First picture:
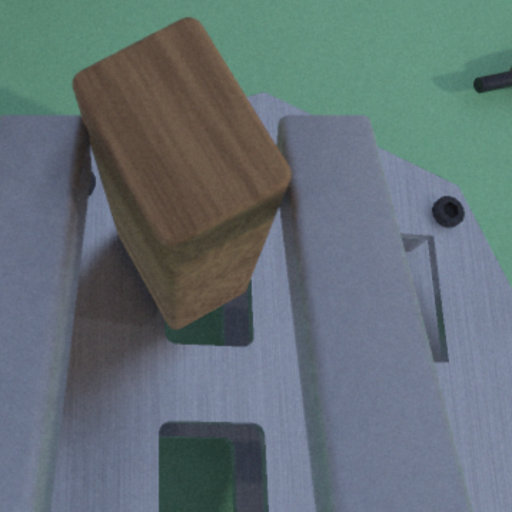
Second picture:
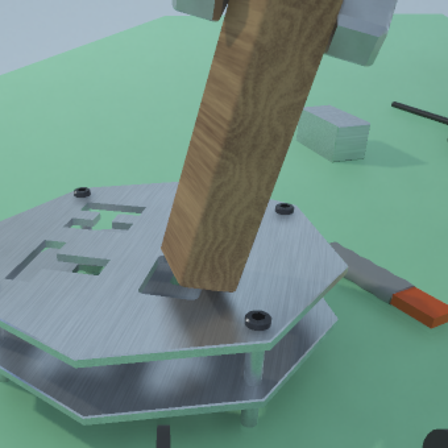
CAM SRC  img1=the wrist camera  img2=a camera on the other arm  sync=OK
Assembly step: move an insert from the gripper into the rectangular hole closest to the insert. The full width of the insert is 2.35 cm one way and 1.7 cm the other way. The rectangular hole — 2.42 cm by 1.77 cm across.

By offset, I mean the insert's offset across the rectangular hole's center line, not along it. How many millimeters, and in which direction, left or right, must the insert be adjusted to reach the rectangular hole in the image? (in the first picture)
6.7 mm, right
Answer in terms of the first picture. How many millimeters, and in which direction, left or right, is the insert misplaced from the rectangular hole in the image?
6.7 mm, left
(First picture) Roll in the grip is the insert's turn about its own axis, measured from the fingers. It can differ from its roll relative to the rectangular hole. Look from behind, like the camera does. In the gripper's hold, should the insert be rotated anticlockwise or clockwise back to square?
It should be rotated clockwise by 29 degrees.
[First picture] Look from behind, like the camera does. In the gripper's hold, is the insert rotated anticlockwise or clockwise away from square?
It's rotated anticlockwise by 29 degrees.
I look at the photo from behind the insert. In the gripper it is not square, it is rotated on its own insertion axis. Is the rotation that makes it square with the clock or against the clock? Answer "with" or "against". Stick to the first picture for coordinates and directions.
with
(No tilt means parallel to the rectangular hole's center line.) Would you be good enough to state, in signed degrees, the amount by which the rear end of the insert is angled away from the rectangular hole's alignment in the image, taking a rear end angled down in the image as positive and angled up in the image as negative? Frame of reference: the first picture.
+8°
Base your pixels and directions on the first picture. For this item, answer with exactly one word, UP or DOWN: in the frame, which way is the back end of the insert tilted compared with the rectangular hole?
DOWN
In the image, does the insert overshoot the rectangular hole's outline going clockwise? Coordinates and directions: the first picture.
No.
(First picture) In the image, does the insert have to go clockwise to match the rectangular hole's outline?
Yes.
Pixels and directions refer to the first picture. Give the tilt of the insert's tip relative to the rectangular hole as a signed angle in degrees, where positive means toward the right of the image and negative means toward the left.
+14°
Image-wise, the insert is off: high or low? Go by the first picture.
High
